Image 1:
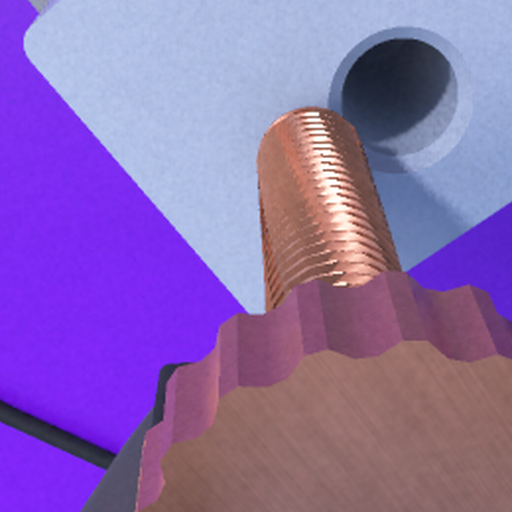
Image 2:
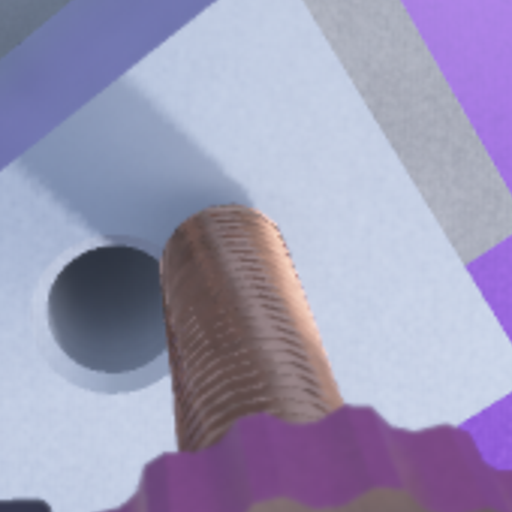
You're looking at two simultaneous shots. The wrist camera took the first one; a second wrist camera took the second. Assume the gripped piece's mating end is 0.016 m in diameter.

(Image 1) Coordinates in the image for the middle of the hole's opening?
(401, 102)
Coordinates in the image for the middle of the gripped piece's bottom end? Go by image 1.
(310, 158)
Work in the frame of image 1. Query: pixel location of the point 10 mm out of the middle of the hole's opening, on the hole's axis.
(409, 124)
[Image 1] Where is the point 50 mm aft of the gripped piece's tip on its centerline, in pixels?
(339, 319)
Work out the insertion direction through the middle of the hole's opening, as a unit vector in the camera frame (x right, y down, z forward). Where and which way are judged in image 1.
[-0.02, -0.56, 0.83]
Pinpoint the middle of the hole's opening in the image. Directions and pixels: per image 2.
(114, 317)
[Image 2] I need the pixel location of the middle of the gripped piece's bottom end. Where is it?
(224, 267)
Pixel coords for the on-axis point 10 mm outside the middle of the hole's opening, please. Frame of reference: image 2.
(117, 349)
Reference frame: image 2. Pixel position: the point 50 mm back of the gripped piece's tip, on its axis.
(268, 462)
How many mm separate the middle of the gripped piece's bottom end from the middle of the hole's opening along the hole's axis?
2.4 mm
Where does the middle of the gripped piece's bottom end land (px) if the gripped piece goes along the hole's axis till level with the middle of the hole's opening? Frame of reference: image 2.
(222, 260)
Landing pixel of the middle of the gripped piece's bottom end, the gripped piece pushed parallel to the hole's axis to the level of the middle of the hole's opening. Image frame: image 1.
(309, 152)
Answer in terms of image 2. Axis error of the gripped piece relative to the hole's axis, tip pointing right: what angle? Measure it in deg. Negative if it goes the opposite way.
1.3
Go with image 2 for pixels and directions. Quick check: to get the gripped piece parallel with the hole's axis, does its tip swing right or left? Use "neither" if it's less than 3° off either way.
neither
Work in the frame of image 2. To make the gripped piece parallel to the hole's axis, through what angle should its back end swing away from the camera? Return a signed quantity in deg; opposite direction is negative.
0.5
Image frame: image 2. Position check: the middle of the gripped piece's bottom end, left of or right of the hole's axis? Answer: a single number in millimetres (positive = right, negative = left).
14.2
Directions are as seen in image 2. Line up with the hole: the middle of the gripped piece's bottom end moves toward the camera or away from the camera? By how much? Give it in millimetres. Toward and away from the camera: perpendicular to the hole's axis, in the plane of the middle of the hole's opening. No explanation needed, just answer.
away, 4.4 mm
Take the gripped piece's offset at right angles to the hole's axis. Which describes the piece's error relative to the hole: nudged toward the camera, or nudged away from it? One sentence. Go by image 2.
It's nudged toward the camera.
